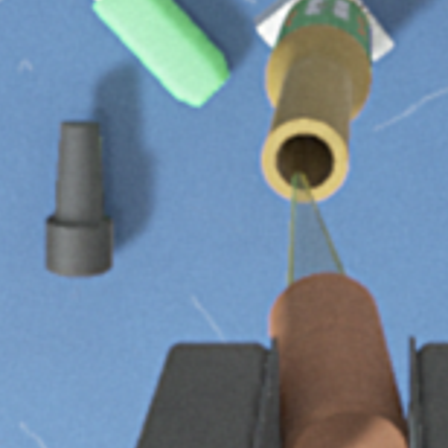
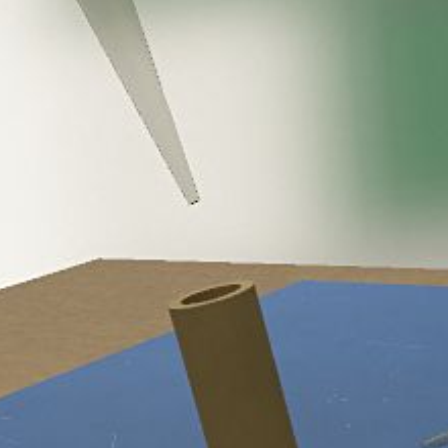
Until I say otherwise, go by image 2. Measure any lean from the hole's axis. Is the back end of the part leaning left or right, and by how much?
Left, 8.4°
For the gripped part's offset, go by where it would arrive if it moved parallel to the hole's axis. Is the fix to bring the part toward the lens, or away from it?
Away from the lens, 2 mm.
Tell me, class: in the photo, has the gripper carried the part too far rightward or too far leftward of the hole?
It has carried it too far rightward.
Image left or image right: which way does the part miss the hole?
Image right
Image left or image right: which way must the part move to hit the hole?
Image left
